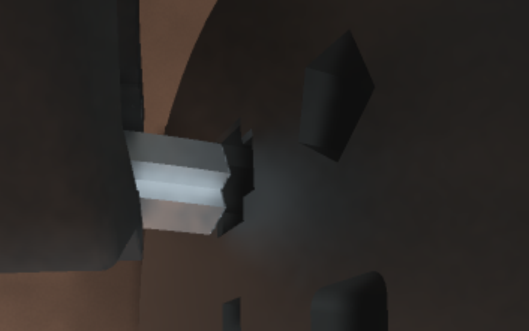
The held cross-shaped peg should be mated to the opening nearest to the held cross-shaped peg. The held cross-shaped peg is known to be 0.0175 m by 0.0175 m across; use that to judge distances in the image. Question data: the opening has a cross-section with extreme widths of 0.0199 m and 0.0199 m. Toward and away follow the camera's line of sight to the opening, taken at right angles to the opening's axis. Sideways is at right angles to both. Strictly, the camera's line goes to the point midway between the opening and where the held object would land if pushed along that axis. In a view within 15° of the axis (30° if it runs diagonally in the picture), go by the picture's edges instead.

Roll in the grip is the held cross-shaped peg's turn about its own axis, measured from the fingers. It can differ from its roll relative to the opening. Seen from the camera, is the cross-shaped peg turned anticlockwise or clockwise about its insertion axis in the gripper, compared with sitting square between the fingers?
Anticlockwise
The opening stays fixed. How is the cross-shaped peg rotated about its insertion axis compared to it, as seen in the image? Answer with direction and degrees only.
counterclockwise 24 degrees
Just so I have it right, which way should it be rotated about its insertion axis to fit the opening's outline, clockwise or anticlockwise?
Clockwise
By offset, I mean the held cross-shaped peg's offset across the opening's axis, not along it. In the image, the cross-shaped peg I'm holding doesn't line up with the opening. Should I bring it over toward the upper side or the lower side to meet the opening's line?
upper
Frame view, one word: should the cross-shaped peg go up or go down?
up
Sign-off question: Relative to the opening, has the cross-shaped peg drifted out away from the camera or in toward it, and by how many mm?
Out away from the camera, 4 mm
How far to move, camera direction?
4 mm toward the camera.
